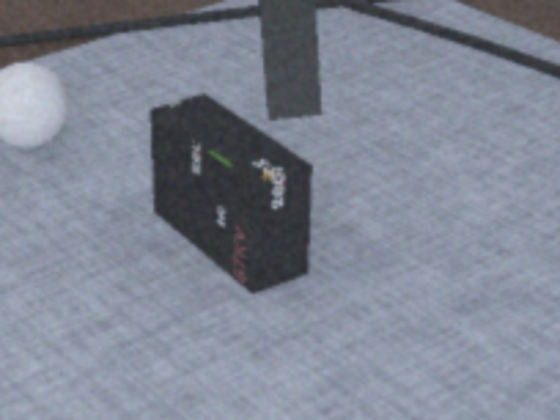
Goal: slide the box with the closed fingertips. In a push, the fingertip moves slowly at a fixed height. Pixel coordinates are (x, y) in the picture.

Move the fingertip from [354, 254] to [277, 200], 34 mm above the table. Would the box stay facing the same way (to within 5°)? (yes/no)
yes
